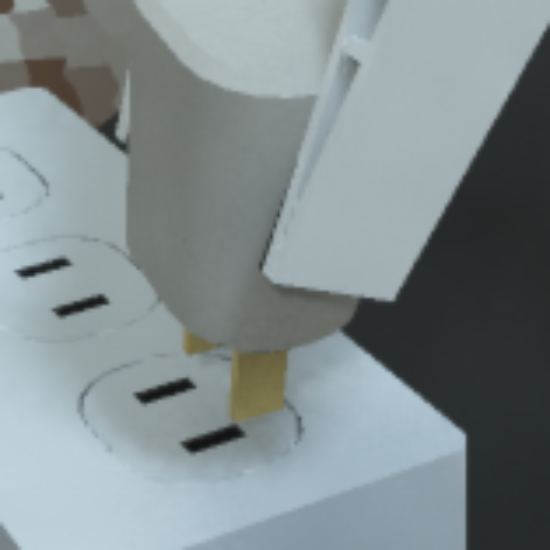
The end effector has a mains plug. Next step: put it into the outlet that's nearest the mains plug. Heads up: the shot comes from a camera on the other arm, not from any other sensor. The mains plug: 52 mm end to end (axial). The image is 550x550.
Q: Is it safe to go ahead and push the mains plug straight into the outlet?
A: Not yet. Tilt the mains plug's back end 5.0 degrees left and 9.7 degrees to the far side, pivoting on its lower end. Roll it 2.8 degrees counterclockwise, as seen from its back end. Shift the mains plug 5.4 mm left and 5.4 mm to the far side. Then slide it straight in.

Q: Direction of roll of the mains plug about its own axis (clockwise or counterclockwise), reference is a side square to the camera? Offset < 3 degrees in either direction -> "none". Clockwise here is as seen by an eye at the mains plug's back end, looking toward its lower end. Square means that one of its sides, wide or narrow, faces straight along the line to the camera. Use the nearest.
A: Counterclockwise

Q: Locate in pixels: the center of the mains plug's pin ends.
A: (231, 380)

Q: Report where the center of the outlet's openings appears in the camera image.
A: (188, 414)

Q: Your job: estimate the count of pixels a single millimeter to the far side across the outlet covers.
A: 4.5

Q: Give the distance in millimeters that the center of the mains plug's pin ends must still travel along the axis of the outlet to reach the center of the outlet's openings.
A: 7.9 mm

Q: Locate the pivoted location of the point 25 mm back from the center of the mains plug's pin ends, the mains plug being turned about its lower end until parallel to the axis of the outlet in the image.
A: (222, 191)

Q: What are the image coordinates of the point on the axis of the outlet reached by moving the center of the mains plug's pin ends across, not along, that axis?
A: (185, 359)

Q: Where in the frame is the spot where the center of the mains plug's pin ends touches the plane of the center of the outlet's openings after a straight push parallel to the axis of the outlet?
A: (234, 436)
